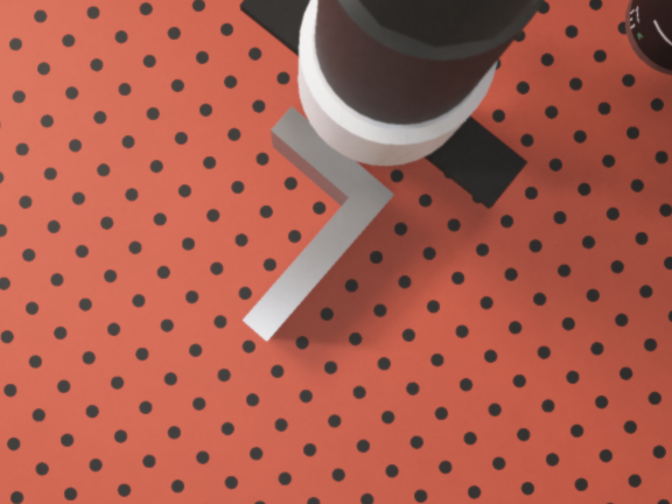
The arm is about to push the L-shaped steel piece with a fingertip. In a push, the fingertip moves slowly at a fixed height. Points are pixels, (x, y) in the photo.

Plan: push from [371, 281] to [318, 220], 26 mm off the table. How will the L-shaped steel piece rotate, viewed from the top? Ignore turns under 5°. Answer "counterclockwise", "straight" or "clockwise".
straight
